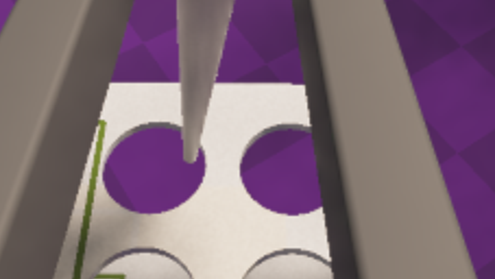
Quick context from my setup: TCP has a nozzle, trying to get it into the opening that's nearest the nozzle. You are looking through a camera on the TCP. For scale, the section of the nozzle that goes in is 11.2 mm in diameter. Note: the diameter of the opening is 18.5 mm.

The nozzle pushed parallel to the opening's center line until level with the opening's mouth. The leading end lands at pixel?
(190, 178)
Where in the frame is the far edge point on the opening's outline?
(152, 121)
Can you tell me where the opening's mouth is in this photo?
(154, 165)
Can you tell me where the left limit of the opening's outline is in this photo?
(101, 171)
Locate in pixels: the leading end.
(189, 157)
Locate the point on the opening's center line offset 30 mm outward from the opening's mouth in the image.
(145, 52)
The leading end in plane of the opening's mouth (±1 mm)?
No
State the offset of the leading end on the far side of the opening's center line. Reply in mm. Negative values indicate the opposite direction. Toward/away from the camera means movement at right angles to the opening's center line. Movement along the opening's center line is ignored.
-3.4
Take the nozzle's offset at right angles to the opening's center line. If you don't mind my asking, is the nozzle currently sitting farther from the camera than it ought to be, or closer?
closer
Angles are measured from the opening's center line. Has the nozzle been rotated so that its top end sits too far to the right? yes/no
yes
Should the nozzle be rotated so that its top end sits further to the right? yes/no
no
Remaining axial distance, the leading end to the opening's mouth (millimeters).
6.2 mm
